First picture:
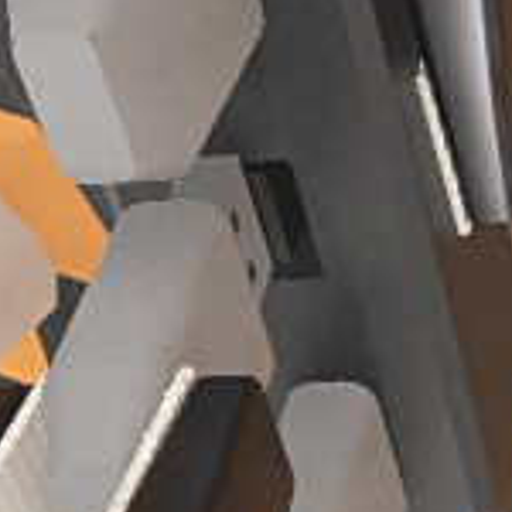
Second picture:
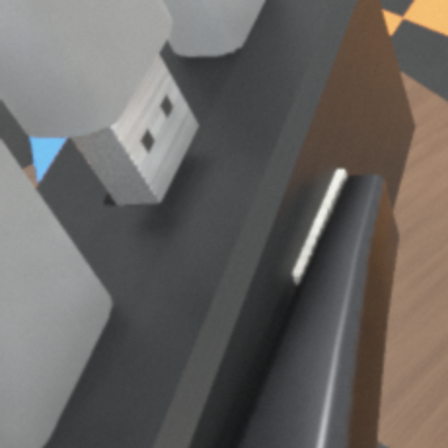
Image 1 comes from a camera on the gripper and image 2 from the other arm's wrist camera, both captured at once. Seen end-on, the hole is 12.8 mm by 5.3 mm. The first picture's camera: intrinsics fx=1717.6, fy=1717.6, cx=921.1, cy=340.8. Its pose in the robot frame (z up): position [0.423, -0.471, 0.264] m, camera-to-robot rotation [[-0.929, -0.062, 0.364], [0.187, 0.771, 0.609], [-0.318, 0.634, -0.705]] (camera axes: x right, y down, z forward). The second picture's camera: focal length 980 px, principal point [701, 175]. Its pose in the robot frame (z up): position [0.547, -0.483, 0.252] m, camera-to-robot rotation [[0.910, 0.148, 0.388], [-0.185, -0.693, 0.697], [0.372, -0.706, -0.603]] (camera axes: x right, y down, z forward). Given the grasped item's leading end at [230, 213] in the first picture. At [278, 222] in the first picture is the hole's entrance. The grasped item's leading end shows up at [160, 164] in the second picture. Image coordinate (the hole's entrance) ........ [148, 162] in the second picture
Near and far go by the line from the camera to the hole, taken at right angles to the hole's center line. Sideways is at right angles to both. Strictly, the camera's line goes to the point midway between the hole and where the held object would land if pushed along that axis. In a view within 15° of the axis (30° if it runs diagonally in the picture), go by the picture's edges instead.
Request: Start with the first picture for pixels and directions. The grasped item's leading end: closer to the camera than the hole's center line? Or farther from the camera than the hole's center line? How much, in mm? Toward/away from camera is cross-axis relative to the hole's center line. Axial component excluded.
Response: 0 mm
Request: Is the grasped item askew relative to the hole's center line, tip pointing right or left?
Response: left
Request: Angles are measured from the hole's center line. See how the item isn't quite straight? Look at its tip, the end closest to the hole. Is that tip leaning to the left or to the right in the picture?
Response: Left
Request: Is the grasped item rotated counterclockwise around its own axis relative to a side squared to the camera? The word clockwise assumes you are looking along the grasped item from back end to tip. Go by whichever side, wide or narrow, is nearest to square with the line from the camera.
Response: yes
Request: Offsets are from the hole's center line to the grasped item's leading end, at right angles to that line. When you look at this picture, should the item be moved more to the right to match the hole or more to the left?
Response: right
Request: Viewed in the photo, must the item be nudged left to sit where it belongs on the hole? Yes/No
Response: No
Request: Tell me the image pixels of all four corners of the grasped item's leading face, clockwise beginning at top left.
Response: [184, 157], [237, 152], [274, 266], [223, 271]
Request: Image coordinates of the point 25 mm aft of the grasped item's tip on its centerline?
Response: [163, 392]
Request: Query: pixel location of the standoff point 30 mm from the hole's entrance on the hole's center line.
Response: [186, 440]
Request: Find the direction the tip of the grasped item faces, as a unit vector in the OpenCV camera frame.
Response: [-0.11, -0.61, 0.79]
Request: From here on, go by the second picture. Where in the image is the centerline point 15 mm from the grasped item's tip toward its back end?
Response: [90, 51]
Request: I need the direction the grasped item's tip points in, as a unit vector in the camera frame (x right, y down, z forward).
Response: [0.05, 0.71, 0.70]
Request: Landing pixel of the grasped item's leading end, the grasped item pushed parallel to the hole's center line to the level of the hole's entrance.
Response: [168, 179]
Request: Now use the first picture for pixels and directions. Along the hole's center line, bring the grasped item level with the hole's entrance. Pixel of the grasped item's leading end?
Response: [236, 200]
